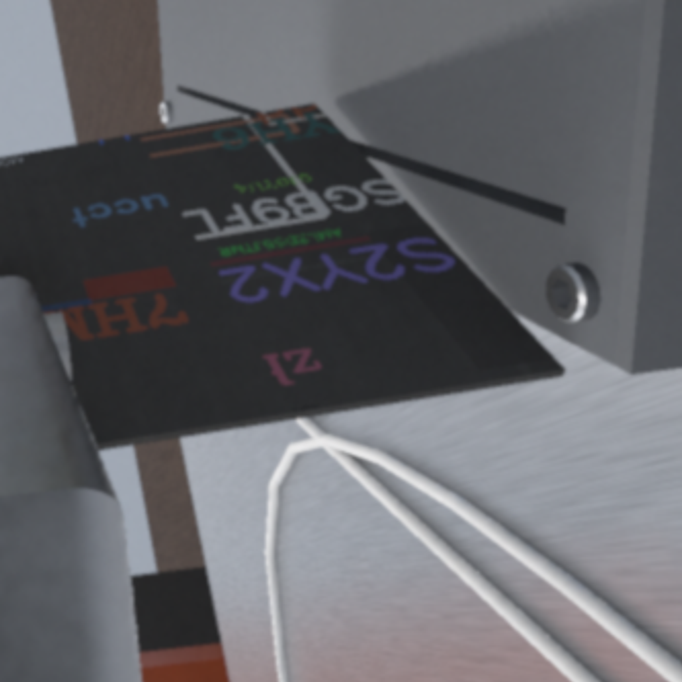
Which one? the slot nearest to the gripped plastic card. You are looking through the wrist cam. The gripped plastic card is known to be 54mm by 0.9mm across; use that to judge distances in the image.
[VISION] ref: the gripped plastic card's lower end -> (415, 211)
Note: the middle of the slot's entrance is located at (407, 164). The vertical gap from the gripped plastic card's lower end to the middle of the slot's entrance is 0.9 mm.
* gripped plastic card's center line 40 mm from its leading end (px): (57, 271)
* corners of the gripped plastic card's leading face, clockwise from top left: (320, 107), (558, 358), (555, 366), (319, 113)
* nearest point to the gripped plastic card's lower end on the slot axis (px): (399, 165)
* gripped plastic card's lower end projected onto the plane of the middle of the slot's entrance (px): (423, 210)

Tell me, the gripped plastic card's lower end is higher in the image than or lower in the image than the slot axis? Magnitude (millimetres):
lower, 5.3 mm

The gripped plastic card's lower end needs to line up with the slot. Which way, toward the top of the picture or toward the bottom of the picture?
up

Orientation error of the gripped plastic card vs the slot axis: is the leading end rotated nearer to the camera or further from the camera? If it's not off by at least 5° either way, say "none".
none

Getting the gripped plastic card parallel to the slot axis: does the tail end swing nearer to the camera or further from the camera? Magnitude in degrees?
further, 1°

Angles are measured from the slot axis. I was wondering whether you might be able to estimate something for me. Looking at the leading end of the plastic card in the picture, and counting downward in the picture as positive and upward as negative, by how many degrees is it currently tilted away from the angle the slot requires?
-2°

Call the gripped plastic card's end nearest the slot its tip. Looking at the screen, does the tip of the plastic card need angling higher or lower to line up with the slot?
Lower

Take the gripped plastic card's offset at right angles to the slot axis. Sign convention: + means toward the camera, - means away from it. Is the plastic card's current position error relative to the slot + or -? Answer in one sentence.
The error is +.

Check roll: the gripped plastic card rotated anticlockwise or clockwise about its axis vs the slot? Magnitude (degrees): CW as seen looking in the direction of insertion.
clockwise, 20°

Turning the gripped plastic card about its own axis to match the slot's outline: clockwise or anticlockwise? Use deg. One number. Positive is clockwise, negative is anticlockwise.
-20
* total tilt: 2°
